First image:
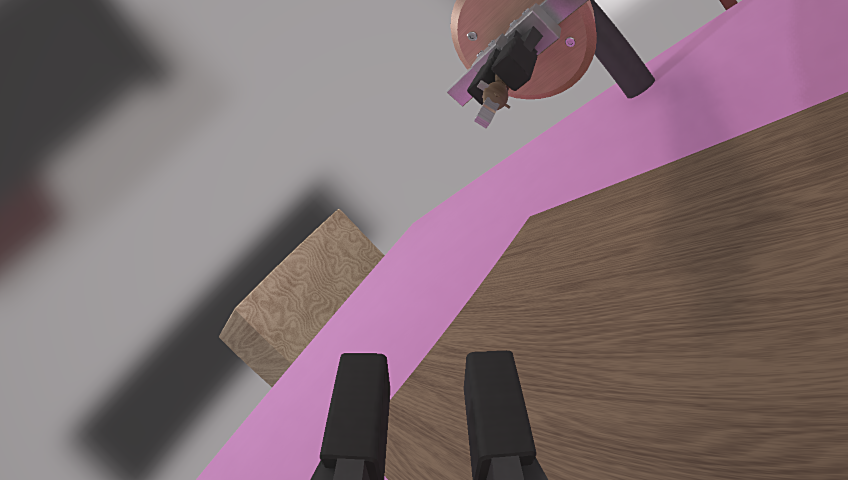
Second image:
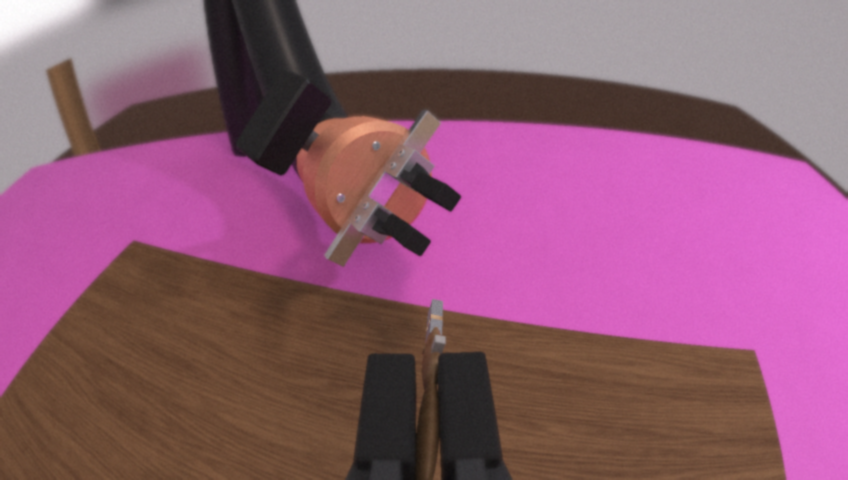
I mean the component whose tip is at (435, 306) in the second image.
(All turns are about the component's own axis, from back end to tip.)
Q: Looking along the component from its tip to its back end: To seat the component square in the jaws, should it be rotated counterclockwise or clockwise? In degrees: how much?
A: 13° clockwise

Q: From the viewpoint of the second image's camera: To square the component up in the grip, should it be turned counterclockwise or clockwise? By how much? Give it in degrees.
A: 13° counterclockwise

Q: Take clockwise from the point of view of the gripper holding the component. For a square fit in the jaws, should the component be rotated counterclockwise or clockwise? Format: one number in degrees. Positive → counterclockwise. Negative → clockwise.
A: 13

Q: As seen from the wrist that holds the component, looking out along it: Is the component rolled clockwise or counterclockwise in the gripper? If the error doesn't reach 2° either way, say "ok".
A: clockwise
